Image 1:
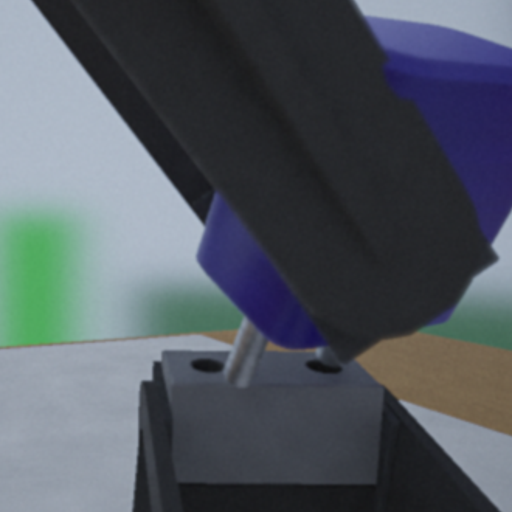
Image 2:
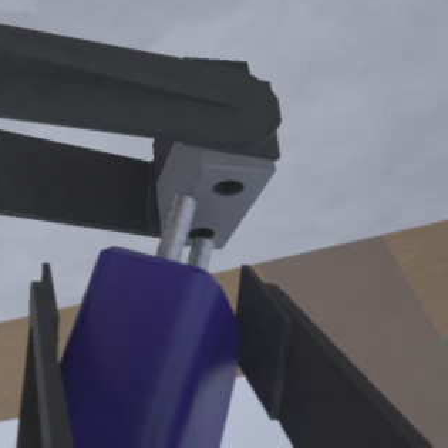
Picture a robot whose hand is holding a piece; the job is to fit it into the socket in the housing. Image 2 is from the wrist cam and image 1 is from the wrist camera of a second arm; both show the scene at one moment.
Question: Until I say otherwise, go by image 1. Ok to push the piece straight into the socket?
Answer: Not yet. Tilt the piece's tail end 16 degrees left and 15 degrees to the far side, pivoting on its tip. Twist it 26 degrees clockwise, as seen from its tail end. Move the piece 2.8 mm left and 2.6 mm to the far side. Then slide it straight in.

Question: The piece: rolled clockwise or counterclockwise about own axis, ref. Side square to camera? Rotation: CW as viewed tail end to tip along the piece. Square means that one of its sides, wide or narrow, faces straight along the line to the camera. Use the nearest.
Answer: clockwise

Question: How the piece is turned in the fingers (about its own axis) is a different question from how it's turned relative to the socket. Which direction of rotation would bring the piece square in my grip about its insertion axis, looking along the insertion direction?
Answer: Clockwise

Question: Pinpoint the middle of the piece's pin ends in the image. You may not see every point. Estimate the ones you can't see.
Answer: (283, 369)

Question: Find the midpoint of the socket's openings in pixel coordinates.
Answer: (265, 366)

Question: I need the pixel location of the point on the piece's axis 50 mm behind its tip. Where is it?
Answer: (419, 64)

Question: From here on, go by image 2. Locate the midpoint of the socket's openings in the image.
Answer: (213, 212)

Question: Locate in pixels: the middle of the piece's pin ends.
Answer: (195, 219)

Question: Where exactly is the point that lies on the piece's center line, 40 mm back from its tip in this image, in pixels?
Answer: (137, 419)

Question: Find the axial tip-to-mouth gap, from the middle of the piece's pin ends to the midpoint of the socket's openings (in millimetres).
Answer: 1.0 mm

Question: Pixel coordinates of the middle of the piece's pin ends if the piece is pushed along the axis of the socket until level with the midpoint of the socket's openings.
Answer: (194, 215)

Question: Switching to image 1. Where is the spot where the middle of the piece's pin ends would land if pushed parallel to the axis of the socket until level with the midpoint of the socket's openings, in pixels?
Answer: (283, 374)
